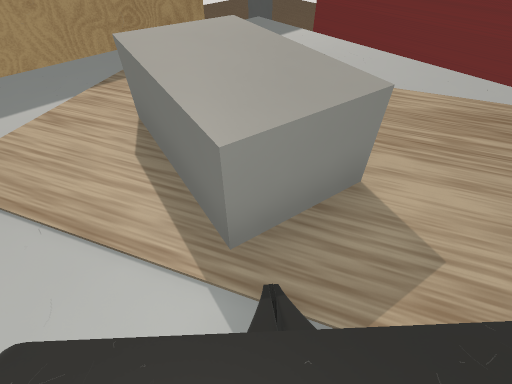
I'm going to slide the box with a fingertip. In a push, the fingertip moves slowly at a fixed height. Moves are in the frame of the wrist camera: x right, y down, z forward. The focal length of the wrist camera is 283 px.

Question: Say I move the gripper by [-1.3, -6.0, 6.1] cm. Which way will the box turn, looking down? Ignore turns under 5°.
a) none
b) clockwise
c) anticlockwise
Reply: a

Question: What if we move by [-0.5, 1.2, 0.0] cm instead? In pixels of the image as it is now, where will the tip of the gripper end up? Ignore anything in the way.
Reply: [260, 324]

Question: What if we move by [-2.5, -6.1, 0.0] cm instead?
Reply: [218, 171]
